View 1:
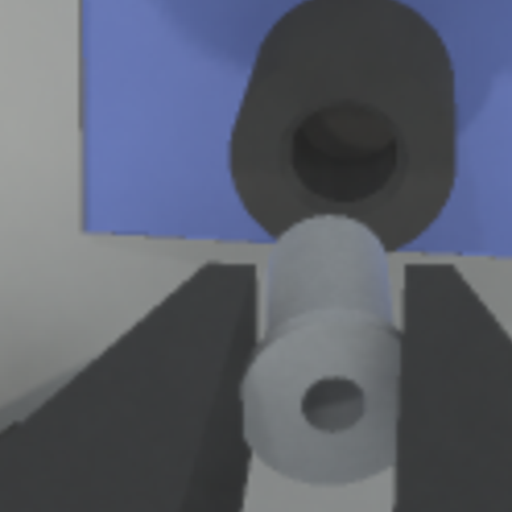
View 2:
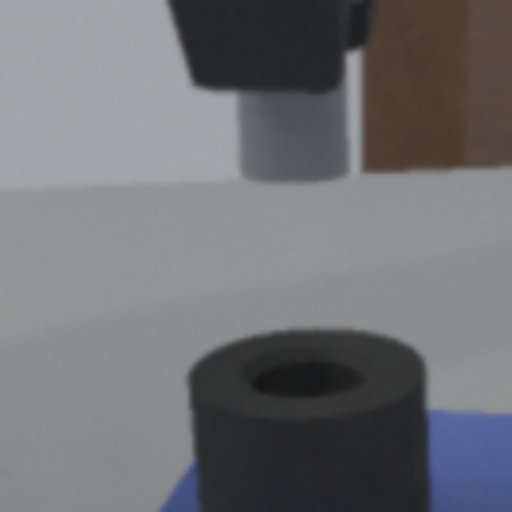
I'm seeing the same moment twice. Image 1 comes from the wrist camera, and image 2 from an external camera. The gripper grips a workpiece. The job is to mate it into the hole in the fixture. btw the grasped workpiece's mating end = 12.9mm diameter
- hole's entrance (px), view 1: (343, 159)
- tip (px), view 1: (327, 269)
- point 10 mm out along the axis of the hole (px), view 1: (337, 199)
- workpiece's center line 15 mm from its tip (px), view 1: (331, 355)
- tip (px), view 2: (295, 172)
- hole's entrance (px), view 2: (307, 371)
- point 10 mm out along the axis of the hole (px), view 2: (302, 293)
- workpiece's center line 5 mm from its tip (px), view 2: (293, 129)
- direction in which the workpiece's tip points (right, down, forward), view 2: [0.00, 0.93, 0.36]
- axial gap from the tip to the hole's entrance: 25 mm
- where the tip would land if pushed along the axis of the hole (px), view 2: (307, 371)
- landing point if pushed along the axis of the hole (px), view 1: (343, 159)

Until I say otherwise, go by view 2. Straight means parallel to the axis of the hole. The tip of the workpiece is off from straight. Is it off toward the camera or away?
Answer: toward

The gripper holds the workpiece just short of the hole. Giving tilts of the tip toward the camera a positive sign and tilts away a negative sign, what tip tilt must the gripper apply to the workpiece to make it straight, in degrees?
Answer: -5.8°
